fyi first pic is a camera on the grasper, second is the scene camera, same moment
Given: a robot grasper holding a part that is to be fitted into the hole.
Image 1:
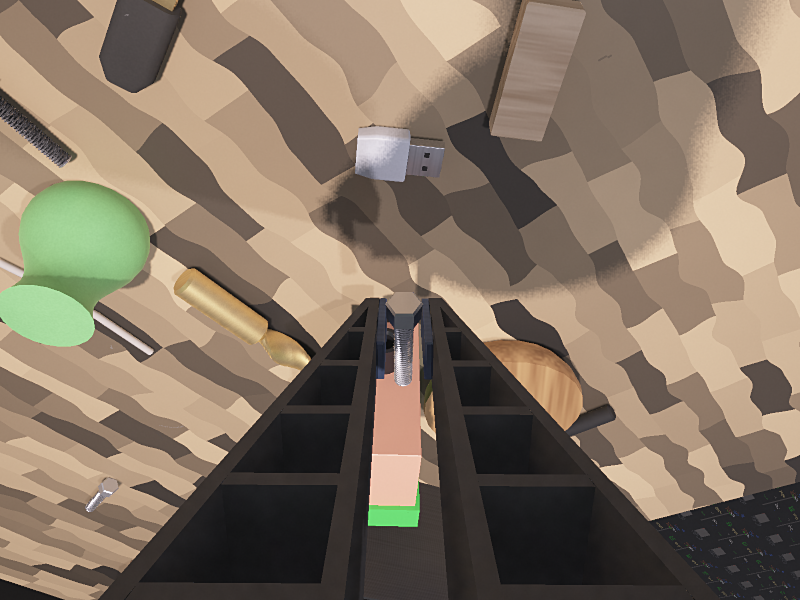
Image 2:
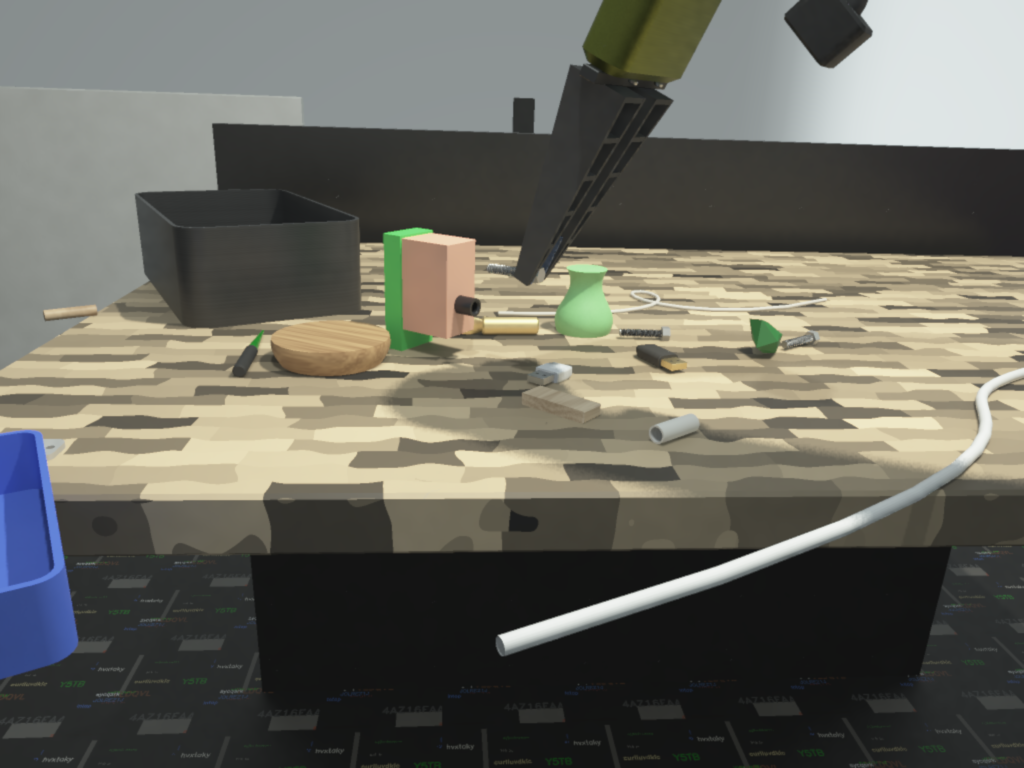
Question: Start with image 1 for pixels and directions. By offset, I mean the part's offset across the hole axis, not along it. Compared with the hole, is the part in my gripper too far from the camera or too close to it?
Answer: It's too close to the camera.

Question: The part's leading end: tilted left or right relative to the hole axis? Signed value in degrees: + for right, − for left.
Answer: 2
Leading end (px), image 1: (403, 379)
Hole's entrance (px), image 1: (384, 340)
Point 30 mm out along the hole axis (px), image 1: (387, 282)
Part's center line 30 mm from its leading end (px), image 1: (403, 318)
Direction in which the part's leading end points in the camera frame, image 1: [-0.01, 0.67, 0.74]
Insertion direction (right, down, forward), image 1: [-0.04, 0.69, 0.72]
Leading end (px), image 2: (489, 268)
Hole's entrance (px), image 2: (475, 307)
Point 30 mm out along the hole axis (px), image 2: (514, 315)
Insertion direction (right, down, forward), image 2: [-0.83, -0.21, 0.51]
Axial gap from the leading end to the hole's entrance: 14 mm
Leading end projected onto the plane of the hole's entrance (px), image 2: (470, 265)
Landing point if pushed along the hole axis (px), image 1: (401, 404)
